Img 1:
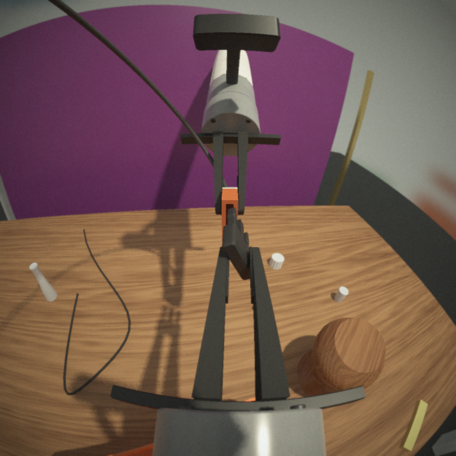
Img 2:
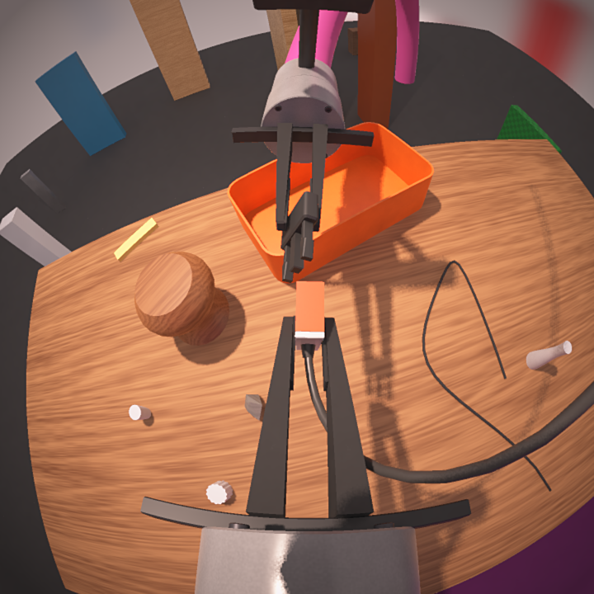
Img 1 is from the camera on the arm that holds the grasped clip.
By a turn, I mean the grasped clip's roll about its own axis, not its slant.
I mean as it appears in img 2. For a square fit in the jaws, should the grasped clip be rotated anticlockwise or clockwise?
Anticlockwise
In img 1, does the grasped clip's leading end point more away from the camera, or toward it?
Away
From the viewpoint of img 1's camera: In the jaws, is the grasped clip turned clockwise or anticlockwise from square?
Anticlockwise
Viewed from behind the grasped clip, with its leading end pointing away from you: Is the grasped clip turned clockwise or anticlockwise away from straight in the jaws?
Anticlockwise
